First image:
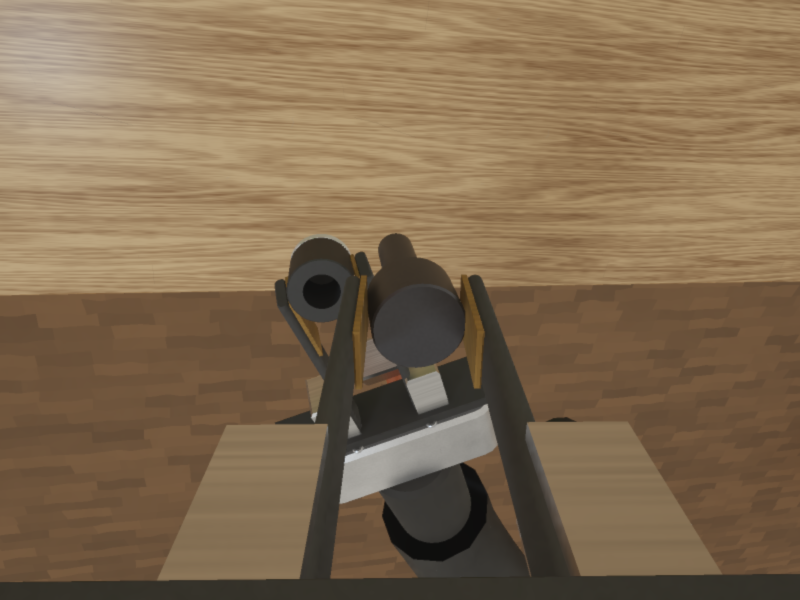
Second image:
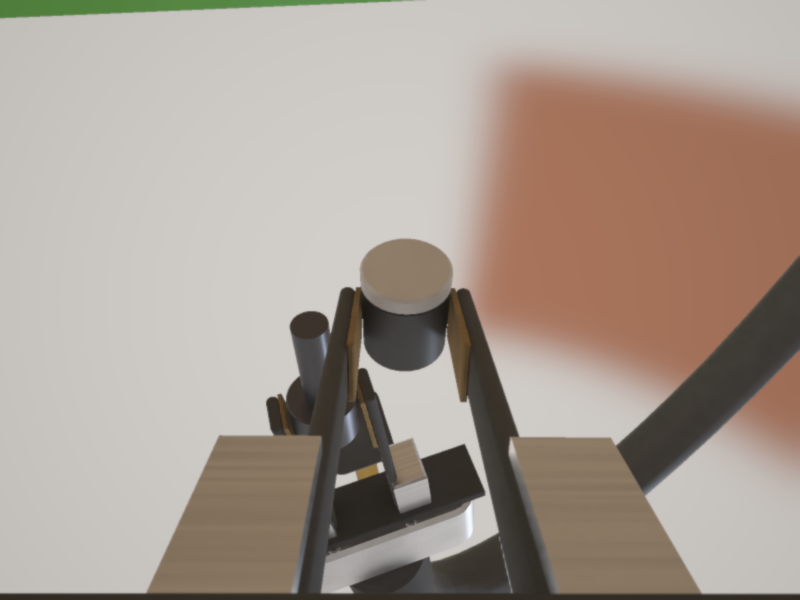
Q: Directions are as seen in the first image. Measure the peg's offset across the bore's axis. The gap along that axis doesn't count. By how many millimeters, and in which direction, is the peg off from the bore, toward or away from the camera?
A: 10 mm toward the camera

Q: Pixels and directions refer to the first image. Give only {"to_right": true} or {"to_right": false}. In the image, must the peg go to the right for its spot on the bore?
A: {"to_right": false}

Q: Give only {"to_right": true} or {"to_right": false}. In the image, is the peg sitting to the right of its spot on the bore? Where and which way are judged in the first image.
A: {"to_right": true}

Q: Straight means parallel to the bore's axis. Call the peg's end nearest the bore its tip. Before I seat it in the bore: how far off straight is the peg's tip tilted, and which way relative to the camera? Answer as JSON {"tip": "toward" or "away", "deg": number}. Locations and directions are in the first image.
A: {"tip": "toward", "deg": 3}

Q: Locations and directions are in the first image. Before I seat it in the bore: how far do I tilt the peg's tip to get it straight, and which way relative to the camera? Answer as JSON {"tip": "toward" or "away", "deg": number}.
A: {"tip": "away", "deg": 3}

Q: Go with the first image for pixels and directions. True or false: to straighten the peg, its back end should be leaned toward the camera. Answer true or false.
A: true
